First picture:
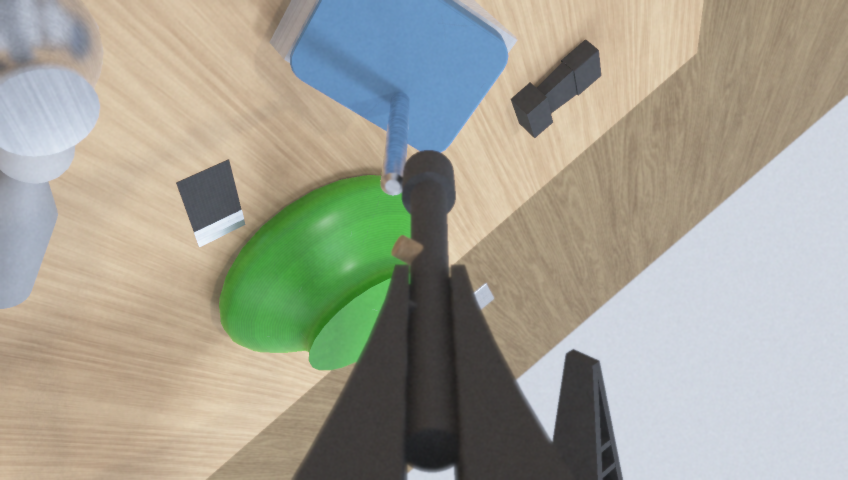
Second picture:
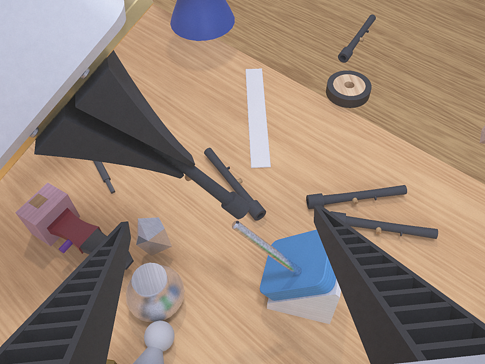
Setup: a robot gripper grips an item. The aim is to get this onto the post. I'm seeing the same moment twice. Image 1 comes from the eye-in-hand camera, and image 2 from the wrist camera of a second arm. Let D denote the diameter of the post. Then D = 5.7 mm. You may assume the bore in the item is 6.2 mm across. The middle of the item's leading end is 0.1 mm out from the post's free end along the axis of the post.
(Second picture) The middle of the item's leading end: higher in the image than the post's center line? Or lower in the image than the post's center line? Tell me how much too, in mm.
higher, 8.9 mm
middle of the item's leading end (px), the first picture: (428, 172)
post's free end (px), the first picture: (392, 186)
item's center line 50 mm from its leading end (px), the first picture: (430, 304)
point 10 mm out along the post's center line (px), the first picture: (390, 207)
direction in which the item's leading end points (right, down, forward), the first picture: [0.00, -0.51, 0.86]
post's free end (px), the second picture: (233, 223)
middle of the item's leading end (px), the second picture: (242, 211)
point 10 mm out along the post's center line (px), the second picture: (221, 214)
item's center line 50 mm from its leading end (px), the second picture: (177, 160)
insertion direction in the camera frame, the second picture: [0.69, 0.56, 0.46]
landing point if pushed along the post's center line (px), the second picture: (243, 211)
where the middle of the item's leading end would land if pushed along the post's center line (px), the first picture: (428, 172)
